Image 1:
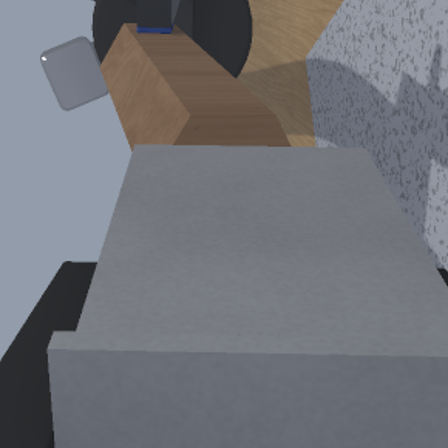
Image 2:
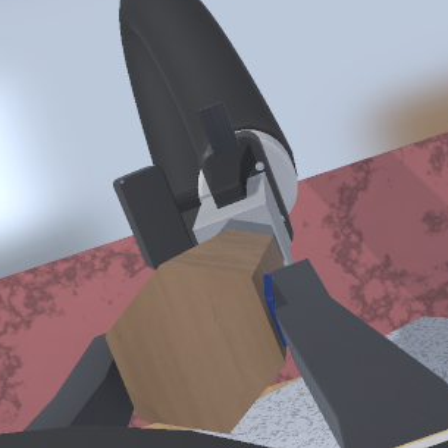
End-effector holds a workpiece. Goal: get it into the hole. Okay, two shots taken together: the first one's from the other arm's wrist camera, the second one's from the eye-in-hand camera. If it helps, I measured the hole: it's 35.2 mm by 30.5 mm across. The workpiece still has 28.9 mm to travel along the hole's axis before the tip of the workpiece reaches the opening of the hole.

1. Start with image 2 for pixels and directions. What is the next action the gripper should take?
Tilt the workpiece's back end 4° right and 11° farther from the camera, pivoting on its tip. Move the workpiece 2 mm farther from the camera. Then slide it straight in.
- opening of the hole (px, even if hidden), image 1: (245, 237)
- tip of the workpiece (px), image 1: (229, 186)
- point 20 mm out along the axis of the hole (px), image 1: (242, 197)
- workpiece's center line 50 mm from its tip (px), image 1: (188, 125)
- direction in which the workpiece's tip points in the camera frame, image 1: [0.18, 0.41, -0.89]
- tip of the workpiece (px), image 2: (244, 271)
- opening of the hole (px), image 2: (245, 256)
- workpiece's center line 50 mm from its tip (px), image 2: (233, 289)
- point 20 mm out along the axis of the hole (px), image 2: (244, 270)
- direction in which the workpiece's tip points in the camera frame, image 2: [0.05, -0.05, 1.00]
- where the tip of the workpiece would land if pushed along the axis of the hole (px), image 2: (245, 250)
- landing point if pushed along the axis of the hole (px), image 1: (232, 242)
